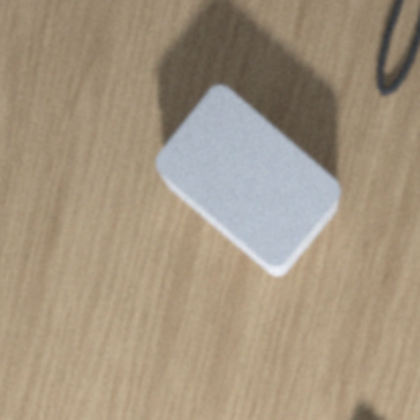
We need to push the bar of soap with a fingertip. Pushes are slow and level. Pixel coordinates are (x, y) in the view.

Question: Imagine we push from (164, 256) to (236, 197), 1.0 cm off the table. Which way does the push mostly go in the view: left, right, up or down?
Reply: right

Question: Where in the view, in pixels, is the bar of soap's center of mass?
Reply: (250, 184)

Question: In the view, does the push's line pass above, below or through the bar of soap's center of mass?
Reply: Through it

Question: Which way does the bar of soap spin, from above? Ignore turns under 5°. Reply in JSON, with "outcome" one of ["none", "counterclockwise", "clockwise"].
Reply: {"outcome": "none"}
